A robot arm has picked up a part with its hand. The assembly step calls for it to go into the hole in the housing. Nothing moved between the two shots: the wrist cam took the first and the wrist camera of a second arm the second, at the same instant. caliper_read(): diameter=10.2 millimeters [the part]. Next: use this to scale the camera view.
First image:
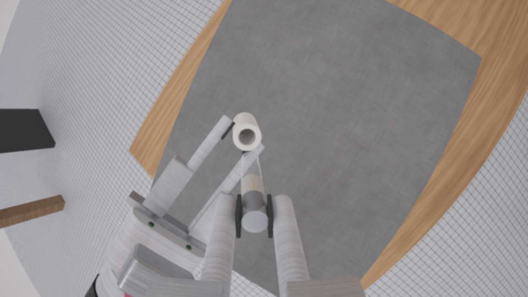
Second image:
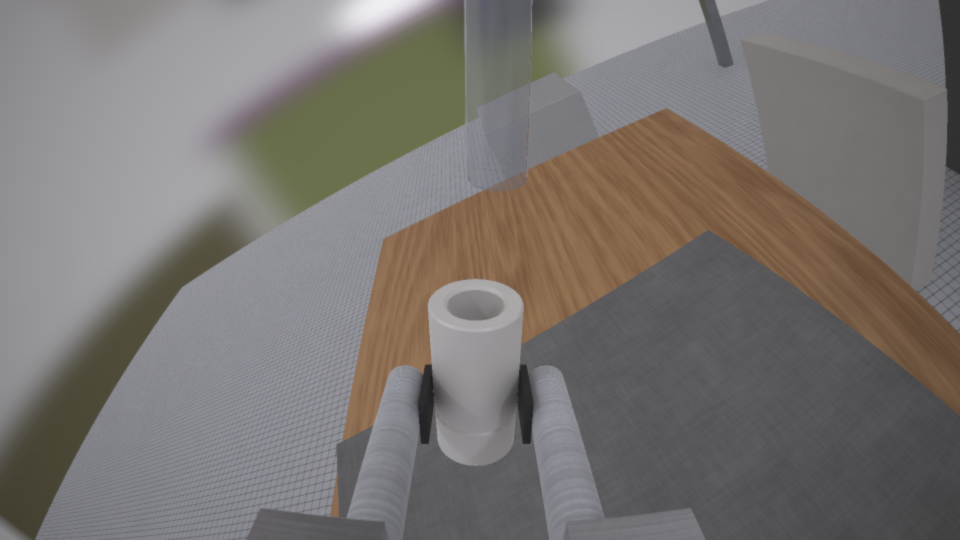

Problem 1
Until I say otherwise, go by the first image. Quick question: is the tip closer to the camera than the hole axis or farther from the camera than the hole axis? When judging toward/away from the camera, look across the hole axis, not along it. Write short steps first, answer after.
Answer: The first image: tip at (250, 159), hole at (247, 137)
The second image: tip at (496, 181), hole at (475, 302)
Let g be the gap along the axis, d the offset away from the first image's camera, and s the offset to the right in the first image
s ≈ -1.0 mm
In the first image it looks 12.6 mm out along the axis: 0.28 g + 0.96 d + 0.01 s = 12.6
In the second image it looks 20.1 mm out along the axis: 0.84 g - 0.35 d + 0.41 s = 20.1
Solving: g = 26.7 mm, d = 5.4 mm
Final answer: farther
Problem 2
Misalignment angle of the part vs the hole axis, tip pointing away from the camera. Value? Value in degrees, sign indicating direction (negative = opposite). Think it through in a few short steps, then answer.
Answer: Tip at (250, 159)
50 mm back along its center line: (253, 206)
If it were straight, that would be at (258, 202)
The difference has a component of 3.0 px farther from the camera
At about 2.11 px/mm, that's 3.0 / 2.11 = 1.4 mm
Its tail end leans asin(1.4 / 50) = 2° that way, so its tip points closer to the camera
Final answer: -2
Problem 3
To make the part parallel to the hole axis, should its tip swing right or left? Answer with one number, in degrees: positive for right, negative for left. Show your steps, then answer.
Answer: Tip at (250, 159)
50 mm back along its center line: (253, 206)
If it were straight, that would be at (258, 202)
The difference has a component of 5.1 px left
At about 2.48 px/mm, that's 5.1 / 2.48 = 2.1 mm
Its tail end leans asin(2.1 / 50) = 2° that way, so its tip points right
Final answer: -2
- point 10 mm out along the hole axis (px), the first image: (248, 141)
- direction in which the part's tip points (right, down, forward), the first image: [-0.07, -0.35, 0.93]
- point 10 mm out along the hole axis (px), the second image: (475, 257)
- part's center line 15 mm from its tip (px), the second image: (497, 93)
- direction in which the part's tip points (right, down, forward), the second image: [0.01, 0.85, 0.53]
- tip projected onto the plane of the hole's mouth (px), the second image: (493, 313)
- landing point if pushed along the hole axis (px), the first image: (247, 145)
